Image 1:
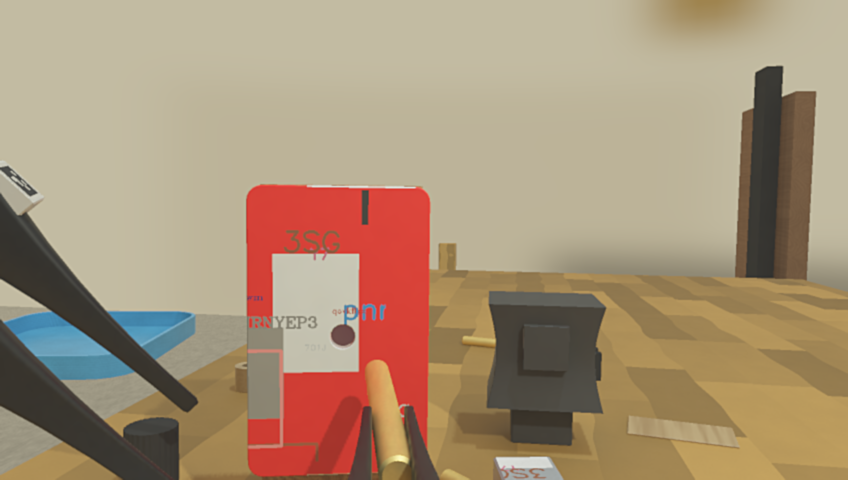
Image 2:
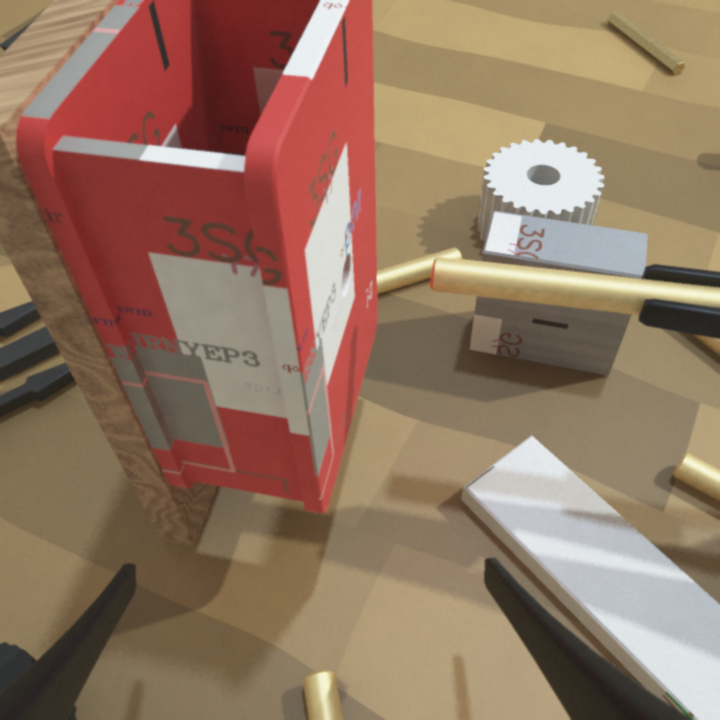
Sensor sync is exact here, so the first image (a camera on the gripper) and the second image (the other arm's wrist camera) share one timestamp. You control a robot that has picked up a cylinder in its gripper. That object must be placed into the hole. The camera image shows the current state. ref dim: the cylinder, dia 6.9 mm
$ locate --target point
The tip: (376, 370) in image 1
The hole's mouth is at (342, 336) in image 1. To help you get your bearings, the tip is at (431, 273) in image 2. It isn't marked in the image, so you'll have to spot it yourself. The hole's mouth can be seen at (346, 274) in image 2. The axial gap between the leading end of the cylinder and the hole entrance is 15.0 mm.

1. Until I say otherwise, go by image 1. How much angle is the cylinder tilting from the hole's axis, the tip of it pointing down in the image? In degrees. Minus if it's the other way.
0
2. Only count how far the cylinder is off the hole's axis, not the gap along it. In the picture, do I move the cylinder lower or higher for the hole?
Move it higher in the picture.
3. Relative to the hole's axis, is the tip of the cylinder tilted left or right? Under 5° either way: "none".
none
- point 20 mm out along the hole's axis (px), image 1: (340, 352)
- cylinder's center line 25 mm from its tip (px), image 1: (382, 397)
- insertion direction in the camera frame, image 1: [-0.10, -0.07, 0.99]
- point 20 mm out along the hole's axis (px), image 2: (451, 289)
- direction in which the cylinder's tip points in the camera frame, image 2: [-0.98, -0.13, 0.14]
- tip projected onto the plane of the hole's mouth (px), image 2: (359, 263)
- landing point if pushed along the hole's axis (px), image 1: (375, 357)
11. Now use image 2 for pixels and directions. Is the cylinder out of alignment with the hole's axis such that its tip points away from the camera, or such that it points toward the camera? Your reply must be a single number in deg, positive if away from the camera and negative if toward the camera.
-1
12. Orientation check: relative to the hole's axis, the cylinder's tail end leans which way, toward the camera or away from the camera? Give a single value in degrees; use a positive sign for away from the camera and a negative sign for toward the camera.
1
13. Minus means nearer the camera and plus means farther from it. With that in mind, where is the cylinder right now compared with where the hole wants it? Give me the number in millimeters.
+12 mm
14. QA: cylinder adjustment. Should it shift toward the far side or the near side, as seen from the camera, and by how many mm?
Near side, 12 mm
